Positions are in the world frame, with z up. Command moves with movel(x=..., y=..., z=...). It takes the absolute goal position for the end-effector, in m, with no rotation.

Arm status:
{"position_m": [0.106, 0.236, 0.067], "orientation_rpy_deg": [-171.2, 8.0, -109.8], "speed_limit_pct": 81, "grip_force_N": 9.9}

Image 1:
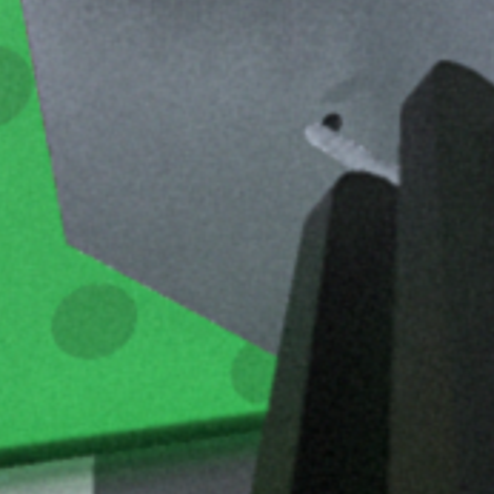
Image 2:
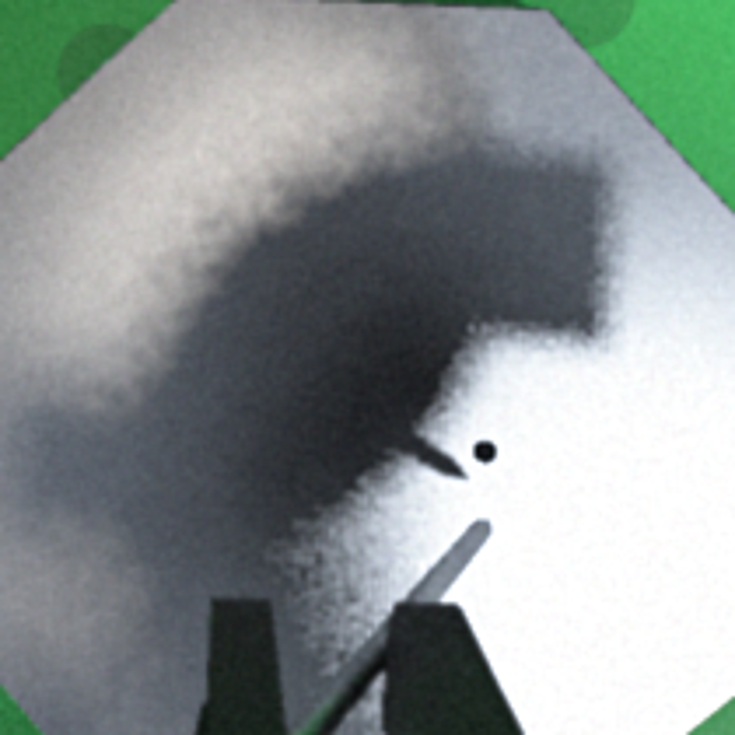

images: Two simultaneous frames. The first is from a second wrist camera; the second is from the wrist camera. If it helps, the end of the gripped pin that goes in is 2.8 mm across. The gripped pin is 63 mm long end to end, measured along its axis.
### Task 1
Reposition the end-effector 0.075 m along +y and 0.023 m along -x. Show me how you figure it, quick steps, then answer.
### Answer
Now at [0.106, 0.236, 0.067]
Move by [-0.023, 0.075, 0.000]
x: 0.106 - 0.023 = 0.083
y: 0.236 + 0.075 = 0.311
z: 0.067 + 0.000 = 0.067
Answer: movel(x=0.083, y=0.311, z=0.067)
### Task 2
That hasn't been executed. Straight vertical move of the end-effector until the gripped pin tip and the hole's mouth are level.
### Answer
movel(x=0.106, y=0.236, z=0.060)
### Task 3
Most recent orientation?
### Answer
[-171.2, 8.0, -109.8]
